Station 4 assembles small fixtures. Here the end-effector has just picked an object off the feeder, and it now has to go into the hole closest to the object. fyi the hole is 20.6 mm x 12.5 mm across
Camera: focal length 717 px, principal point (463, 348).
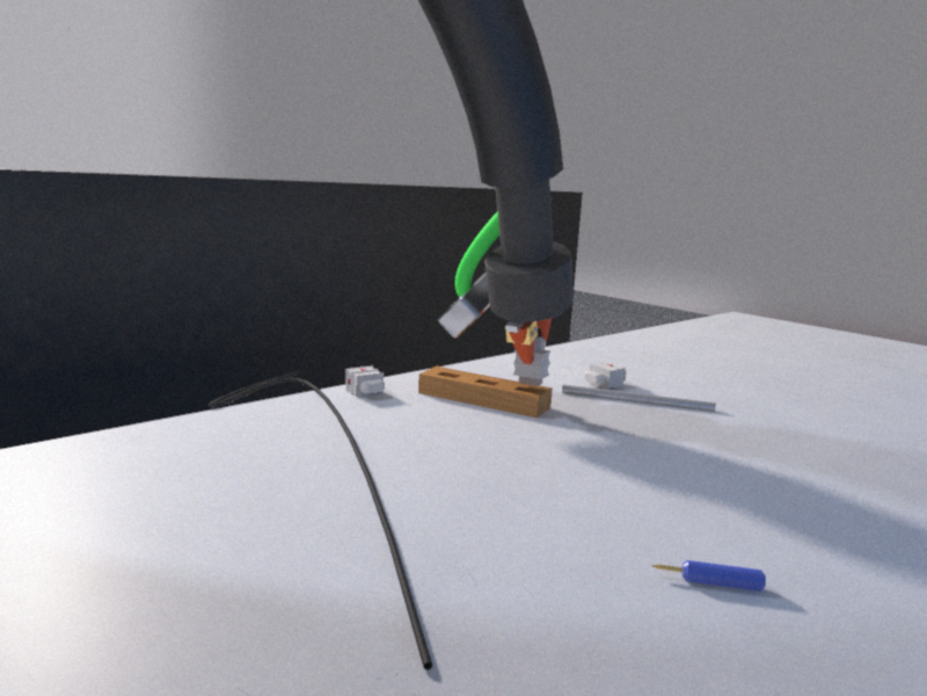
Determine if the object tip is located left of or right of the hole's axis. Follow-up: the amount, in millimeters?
3.1 mm right
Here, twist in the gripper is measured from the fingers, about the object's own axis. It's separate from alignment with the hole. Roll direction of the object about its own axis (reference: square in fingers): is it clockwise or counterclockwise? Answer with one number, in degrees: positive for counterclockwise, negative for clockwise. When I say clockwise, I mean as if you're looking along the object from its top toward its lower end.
0.5
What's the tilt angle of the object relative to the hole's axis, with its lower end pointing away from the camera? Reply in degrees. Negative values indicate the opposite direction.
-3.1
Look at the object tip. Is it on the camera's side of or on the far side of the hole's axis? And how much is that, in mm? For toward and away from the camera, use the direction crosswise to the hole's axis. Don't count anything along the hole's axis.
Can't tell exactly from this view: probably between 1.0 mm to the camera's side and 15.0 mm to the far side. I'd look again from closer, or from another side.
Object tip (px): (530, 383)
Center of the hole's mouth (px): (526, 389)
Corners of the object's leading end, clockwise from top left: (519, 383), (523, 381), (541, 384), (537, 386)
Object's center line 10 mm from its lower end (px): (531, 372)
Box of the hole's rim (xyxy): [513, 386, 539, 393]
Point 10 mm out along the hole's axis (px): (527, 379)
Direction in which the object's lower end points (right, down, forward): [-0.05, 0.98, 0.18]
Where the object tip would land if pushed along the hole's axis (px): (530, 387)
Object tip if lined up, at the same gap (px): (526, 385)
